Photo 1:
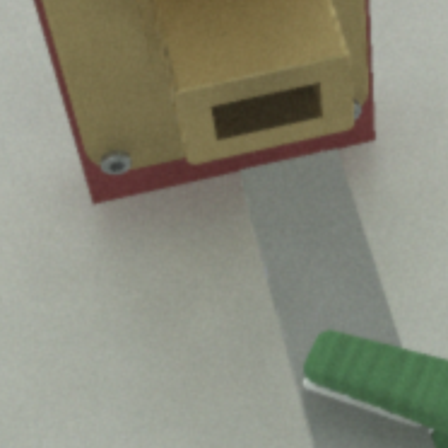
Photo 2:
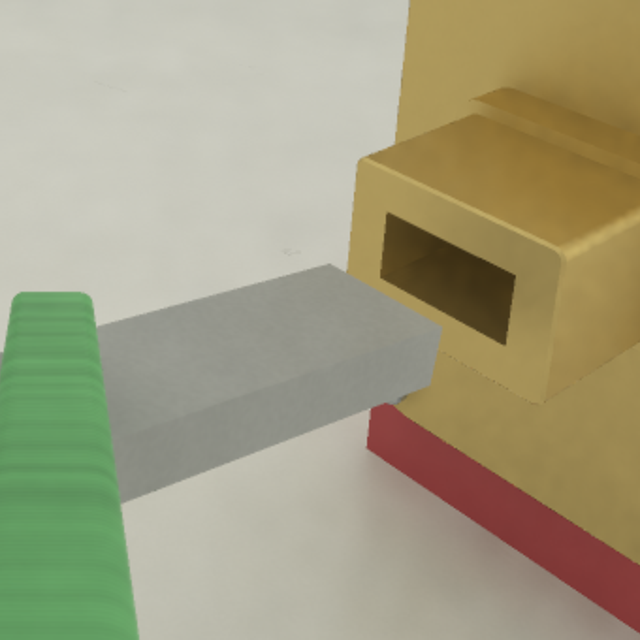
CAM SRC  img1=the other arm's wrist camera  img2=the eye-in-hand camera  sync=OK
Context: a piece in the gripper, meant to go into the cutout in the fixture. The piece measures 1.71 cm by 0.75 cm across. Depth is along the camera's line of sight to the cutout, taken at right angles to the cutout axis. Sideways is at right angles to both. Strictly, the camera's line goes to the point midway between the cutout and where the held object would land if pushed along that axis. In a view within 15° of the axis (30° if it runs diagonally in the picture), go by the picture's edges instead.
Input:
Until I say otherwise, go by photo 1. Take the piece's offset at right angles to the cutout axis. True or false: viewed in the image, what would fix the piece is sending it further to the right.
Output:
False
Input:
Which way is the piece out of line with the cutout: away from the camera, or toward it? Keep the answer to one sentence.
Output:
It is out of line away from the camera.
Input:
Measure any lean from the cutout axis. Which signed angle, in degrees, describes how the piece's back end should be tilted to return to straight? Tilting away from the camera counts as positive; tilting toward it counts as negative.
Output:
+8°
